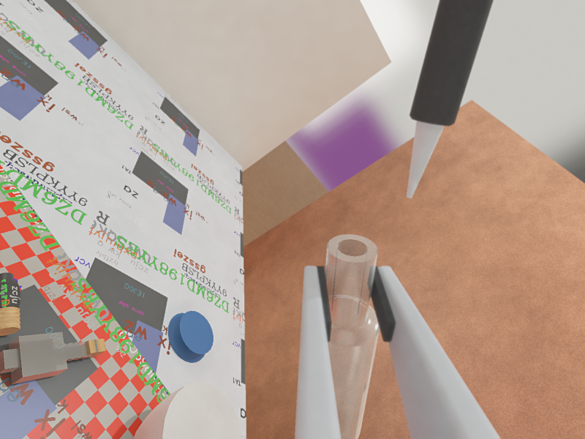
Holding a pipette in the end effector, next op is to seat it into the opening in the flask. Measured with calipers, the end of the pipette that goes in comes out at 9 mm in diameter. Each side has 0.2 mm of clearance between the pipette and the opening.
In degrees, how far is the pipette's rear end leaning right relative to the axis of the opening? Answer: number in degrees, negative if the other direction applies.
+5
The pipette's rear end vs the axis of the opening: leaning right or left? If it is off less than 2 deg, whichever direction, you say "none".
Right
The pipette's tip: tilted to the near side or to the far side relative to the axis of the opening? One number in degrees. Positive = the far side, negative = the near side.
-8
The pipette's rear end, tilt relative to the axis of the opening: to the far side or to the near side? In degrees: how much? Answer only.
Far side, 8 deg
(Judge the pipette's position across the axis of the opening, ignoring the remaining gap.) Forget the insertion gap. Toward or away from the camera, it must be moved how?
Toward the camera
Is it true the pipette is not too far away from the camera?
No
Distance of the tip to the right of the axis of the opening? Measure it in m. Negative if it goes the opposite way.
+0.0155
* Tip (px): (409, 197)
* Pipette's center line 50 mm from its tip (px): (454, 40)
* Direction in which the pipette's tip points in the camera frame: [-0.14, 0.91, 0.40]
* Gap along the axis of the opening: 0.0074 m
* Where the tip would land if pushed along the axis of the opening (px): (405, 215)
